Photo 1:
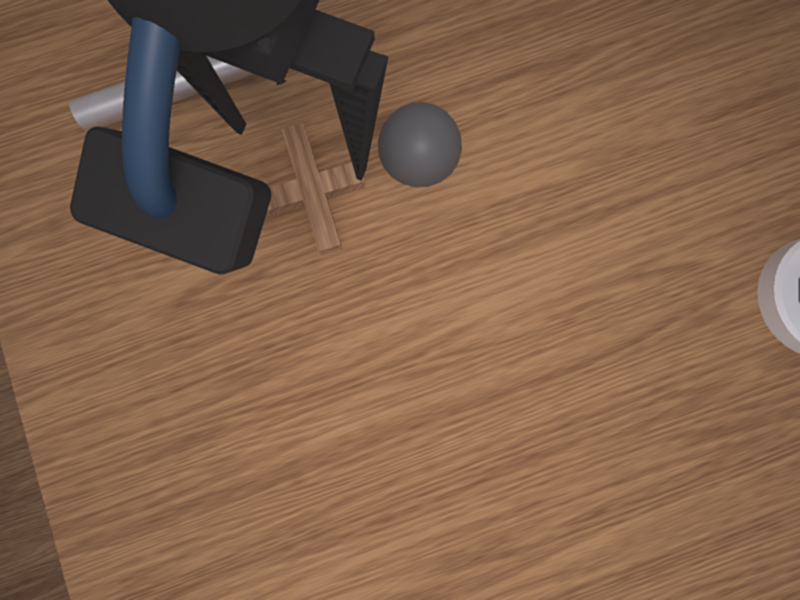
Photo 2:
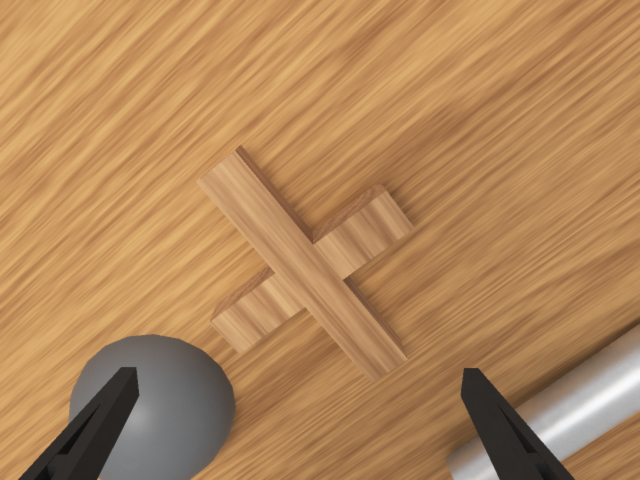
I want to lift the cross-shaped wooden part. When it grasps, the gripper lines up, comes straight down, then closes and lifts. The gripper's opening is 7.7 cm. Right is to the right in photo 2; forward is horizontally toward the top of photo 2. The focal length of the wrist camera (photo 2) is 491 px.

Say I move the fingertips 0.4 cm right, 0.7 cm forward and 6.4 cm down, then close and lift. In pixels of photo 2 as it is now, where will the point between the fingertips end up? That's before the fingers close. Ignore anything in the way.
(314, 259)

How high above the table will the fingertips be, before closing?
0.6 cm

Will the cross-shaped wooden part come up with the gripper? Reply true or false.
true
